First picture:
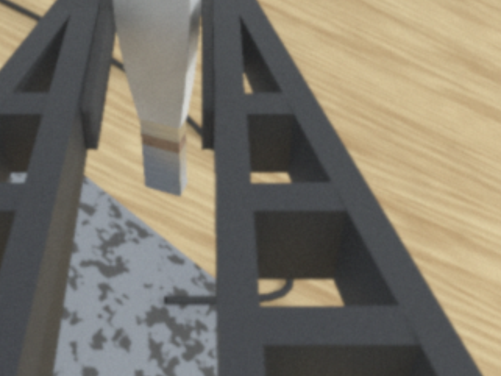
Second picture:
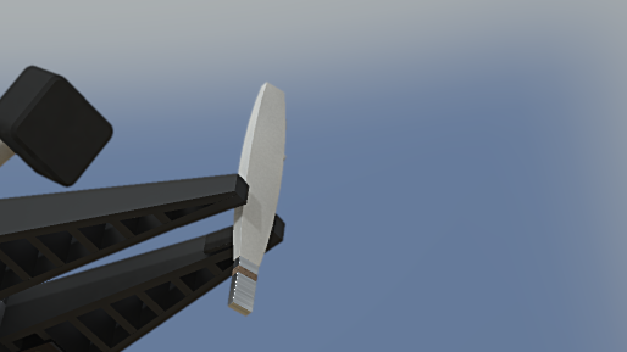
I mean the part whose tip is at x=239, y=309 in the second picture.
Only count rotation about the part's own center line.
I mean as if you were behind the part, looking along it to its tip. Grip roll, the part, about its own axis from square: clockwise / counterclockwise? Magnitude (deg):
clockwise, 19°
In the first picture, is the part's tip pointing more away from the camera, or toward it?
away
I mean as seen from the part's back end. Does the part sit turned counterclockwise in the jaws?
no
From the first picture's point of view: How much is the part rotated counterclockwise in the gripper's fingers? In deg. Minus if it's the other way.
-19
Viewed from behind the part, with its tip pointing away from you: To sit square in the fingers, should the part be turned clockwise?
no
